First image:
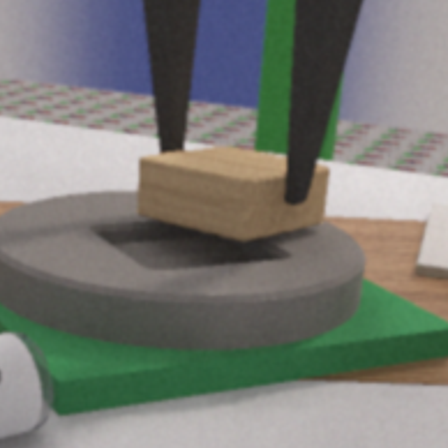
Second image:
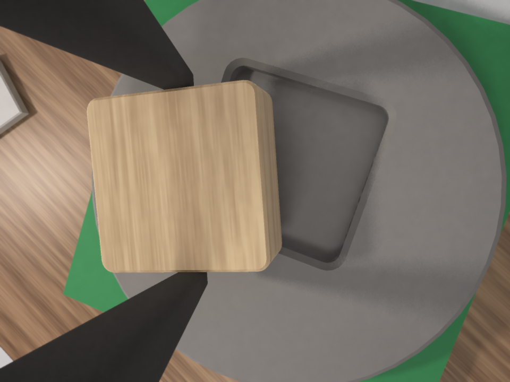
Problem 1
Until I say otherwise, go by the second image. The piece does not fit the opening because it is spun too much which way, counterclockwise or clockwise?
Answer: counterclockwise

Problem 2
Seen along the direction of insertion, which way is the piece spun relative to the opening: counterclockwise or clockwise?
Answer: It's spun counterclockwise.

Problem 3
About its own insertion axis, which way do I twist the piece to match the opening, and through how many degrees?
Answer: Clockwise, through 22 degrees.

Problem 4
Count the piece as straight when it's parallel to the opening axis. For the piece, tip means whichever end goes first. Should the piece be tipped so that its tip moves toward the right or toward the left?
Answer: Its tip should move toward the left.

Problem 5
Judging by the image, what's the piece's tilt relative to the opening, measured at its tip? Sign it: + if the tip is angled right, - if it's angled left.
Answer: 2°

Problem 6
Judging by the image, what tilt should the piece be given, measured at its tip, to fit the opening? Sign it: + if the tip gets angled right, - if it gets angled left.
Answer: -2°

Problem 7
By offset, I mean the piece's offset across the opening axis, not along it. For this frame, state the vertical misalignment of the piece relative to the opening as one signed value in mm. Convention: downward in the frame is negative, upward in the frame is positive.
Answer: -5 mm

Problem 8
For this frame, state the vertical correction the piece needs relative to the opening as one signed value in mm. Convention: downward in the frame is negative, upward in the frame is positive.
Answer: +5 mm

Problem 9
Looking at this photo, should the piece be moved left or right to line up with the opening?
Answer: It should be moved right.

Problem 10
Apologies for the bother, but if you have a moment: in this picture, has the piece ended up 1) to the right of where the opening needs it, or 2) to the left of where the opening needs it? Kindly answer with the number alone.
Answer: 2

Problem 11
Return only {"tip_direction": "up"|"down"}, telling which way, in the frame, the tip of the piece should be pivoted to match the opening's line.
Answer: {"tip_direction": "down"}

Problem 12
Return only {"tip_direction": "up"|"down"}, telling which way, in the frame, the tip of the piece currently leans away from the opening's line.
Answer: {"tip_direction": "up"}

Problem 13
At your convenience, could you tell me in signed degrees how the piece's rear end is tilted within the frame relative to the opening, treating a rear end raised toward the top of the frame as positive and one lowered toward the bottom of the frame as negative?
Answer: -2°
